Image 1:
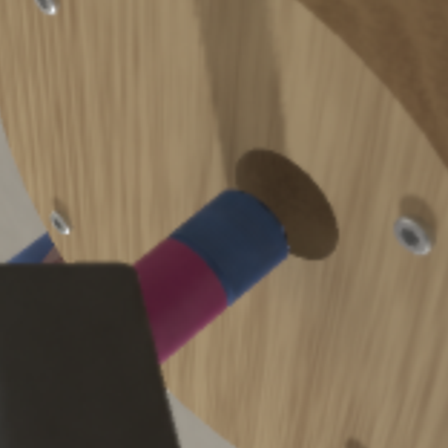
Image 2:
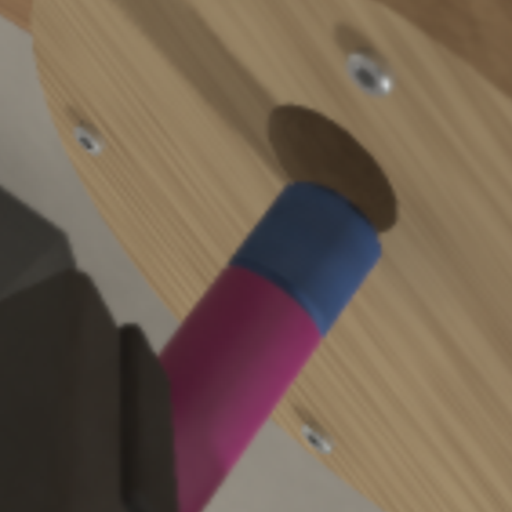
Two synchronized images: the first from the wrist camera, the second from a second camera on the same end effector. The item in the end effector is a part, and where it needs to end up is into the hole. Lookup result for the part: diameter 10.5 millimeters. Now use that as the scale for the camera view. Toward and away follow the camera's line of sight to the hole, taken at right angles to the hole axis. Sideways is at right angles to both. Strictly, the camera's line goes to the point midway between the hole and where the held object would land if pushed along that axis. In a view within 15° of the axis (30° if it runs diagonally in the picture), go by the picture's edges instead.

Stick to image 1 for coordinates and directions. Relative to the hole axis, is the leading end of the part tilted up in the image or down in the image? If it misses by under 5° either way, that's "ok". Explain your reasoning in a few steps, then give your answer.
Leading end at (258,220)
10 mm back along its center line: (198,271)
If it were straight, that would be at (198,264)
The difference has a component of 5.0 px down in the image
At about 8.99 px/mm, that's 5.0 / 8.99 = 0.6 mm
Its tail end leans asin(0.6 / 10) = 3° that way, so its leading end points up in the image
=> ok

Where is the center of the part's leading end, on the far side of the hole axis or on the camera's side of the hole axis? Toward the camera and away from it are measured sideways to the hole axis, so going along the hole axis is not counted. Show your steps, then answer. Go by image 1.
Image 1: leading end at (258,220), hole at (284,204)
Image 2: leading end at (337,214), hole at (330,169)
Let g be the gap along the axis, d the offset away from image 1's camera, and s the offset downward in image 1
s ≈ -0.3 mm
In image 1 it looks 3.4 mm out along the axis: 0.83 g + 0.55 d = 3.4
In image 2 it looks 3.2 mm across the axis (right is positive): 0.67 d + 0.74 s = 3.2
Solving: g = 0.7 mm, d = 5.1 mm
=> far side

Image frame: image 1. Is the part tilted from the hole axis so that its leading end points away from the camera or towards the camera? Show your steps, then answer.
Leading end at (258,220)
10 mm back along its center line: (198,271)
If it were straight, that would be at (198,264)
The difference has a component of 4.9 px away from the camera
At about 4.18 px/mm, that's 4.9 / 4.18 = 1.2 mm
Its tail end leans asin(1.2 / 10) = 7° that way, so its leading end points towards the camera
=> towards
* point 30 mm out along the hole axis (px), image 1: (88,348)
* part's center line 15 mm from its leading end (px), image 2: (242,344)
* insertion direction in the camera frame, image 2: [0.69, -0.57, 0.45]
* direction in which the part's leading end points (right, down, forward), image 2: [0.61, -0.67, 0.42]
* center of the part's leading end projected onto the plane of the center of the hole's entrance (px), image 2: (342,209)
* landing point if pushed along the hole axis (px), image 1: (262,217)

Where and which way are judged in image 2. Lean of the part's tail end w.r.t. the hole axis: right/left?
right

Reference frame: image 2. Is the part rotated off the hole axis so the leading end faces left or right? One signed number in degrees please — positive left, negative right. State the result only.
7
